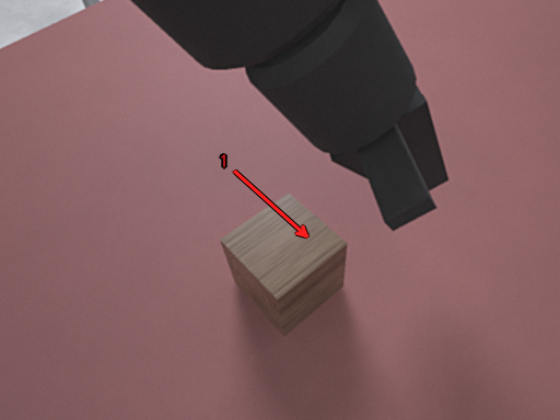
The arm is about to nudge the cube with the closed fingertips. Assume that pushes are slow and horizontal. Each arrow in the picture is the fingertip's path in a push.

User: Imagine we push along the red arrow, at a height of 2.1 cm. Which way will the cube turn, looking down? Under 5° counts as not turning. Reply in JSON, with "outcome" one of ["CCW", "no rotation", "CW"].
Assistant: {"outcome": "CW"}
